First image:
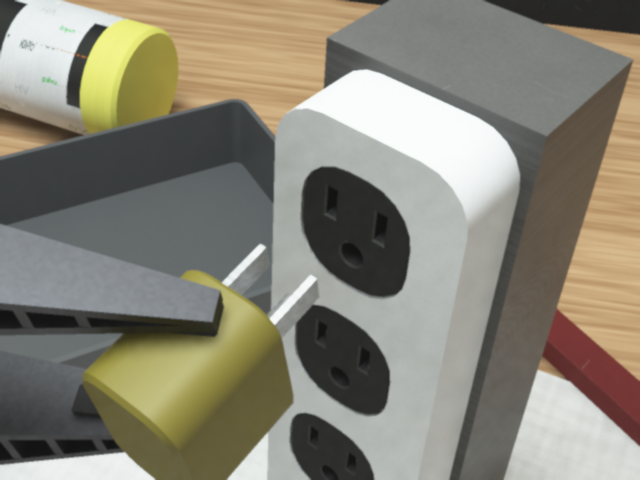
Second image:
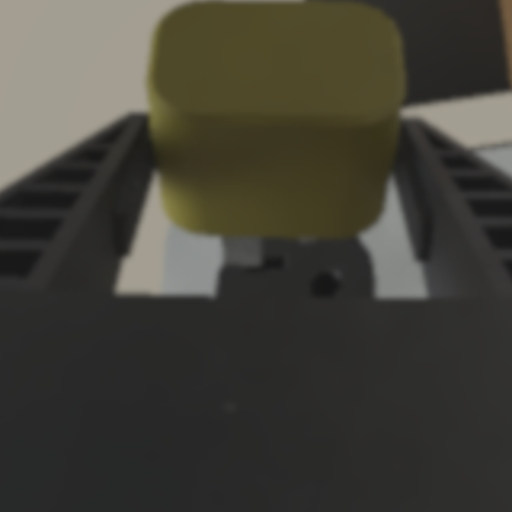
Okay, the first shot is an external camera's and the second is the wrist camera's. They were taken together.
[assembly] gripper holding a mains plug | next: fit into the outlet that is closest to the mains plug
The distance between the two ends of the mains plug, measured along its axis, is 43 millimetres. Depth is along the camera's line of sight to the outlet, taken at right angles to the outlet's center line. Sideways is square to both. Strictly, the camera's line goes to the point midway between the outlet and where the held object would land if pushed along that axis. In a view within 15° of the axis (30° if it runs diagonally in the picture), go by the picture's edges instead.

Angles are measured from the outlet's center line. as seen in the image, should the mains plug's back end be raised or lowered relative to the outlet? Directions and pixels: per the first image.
it should be raised.
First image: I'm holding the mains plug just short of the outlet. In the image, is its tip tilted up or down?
Up
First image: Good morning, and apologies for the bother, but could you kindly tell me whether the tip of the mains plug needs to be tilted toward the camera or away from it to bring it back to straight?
Away
